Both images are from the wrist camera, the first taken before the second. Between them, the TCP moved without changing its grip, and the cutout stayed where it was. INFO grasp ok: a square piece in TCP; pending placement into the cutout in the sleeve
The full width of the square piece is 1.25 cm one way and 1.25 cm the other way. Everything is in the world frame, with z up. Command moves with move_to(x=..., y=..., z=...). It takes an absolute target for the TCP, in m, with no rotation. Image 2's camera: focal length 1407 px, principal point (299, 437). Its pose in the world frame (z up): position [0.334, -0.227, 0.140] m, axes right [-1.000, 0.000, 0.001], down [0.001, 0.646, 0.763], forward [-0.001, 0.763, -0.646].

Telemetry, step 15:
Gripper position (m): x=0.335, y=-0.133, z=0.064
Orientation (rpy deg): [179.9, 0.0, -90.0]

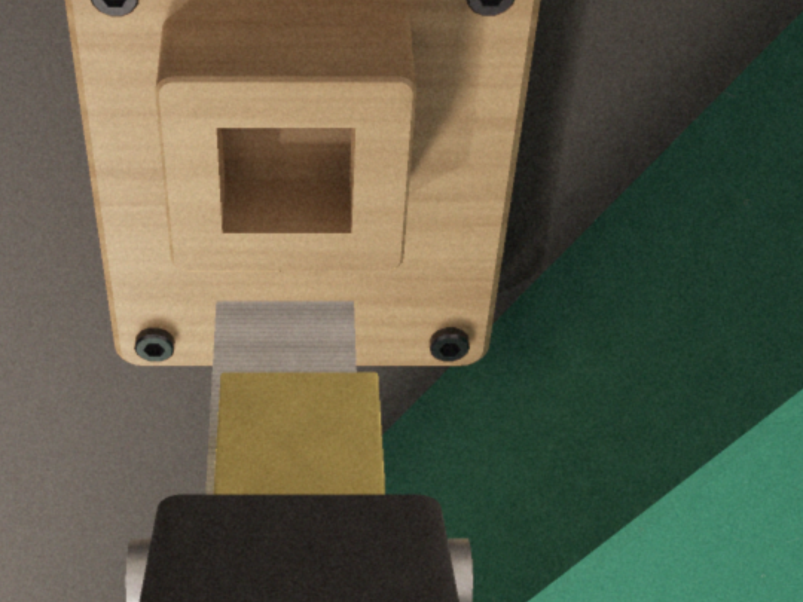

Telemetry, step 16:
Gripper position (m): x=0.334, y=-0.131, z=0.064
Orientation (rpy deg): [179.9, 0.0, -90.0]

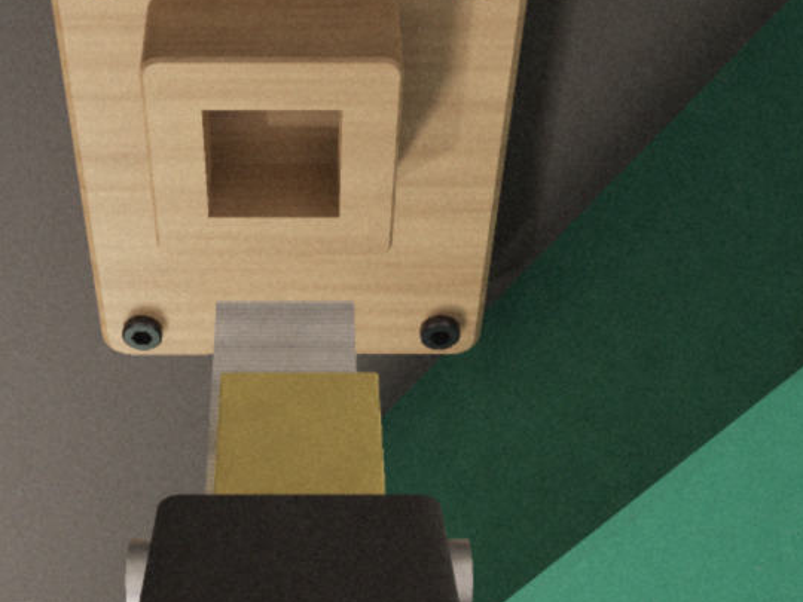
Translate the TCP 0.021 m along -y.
move_to(x=0.334, y=-0.152, z=0.064)
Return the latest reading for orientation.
[179.9, 0.0, -90.0]
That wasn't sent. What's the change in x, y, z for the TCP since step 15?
x=-0.001, y=0.002, z=0.000
